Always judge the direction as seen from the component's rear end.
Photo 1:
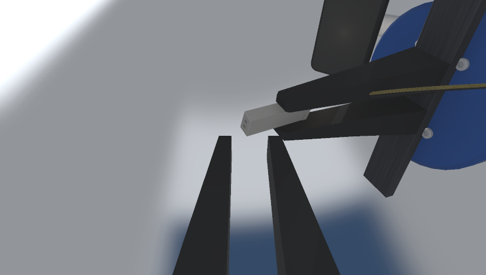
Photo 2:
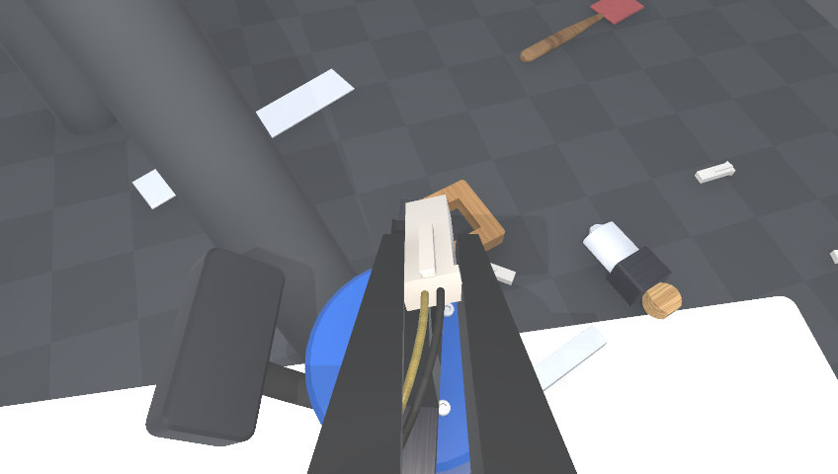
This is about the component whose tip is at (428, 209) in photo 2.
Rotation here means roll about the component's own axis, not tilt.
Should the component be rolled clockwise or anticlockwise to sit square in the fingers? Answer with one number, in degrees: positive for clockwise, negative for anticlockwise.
14
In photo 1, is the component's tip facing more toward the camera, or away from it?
Toward
